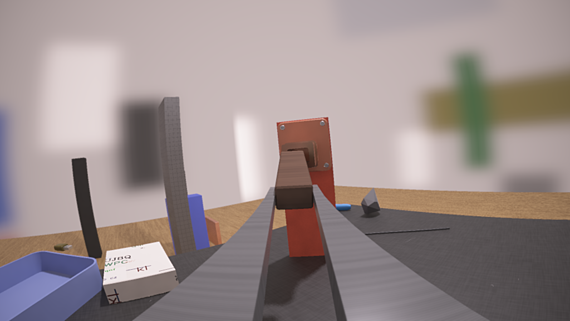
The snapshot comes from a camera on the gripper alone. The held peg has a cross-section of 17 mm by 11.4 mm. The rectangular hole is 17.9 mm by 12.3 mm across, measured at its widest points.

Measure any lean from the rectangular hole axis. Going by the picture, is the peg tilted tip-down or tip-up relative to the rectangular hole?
tip-up
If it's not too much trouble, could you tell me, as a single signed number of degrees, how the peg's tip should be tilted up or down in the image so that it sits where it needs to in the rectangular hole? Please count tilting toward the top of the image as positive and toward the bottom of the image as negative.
-11°
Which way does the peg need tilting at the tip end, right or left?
Right
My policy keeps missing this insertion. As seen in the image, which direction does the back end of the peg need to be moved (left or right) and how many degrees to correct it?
Left, 8 degrees
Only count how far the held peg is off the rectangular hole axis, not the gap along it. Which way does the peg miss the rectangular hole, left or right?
left
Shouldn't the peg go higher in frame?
Yes
